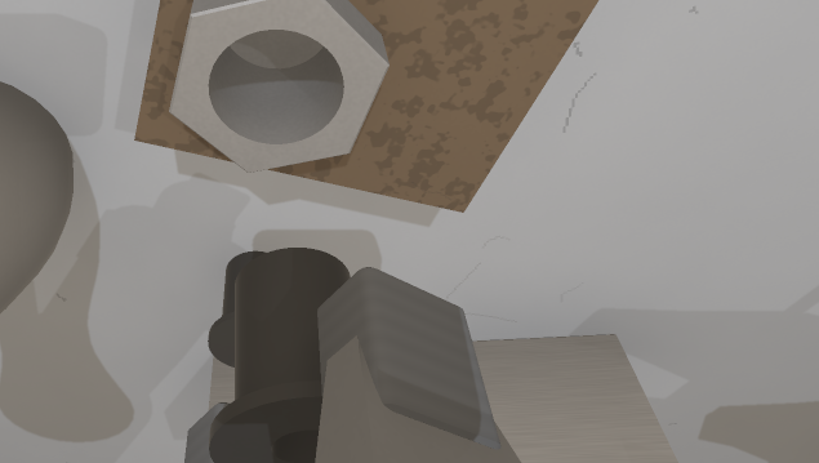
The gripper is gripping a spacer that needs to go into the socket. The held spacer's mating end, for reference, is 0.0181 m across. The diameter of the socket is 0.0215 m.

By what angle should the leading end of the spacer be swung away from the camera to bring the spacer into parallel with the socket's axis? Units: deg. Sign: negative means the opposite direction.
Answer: 2
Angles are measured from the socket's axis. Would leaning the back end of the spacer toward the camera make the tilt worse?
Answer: No
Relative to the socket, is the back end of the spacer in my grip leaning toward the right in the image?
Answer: Yes
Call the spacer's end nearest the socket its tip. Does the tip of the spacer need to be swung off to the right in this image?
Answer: Yes.
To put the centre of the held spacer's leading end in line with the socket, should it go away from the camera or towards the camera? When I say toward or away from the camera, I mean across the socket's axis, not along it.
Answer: towards
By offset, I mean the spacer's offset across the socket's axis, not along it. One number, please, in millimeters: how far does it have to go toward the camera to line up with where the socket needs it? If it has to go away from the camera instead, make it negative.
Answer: +22.4 mm
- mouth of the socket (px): x=276, y=90
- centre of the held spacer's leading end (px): x=292, y=286
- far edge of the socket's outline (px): x=277, y=144
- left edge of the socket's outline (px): x=208, y=91
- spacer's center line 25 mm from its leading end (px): x=306, y=445
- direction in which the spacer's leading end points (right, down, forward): [-0.05, -0.65, 0.76]
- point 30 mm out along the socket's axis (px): x=275, y=223
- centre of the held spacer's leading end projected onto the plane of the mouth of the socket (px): x=290, y=195
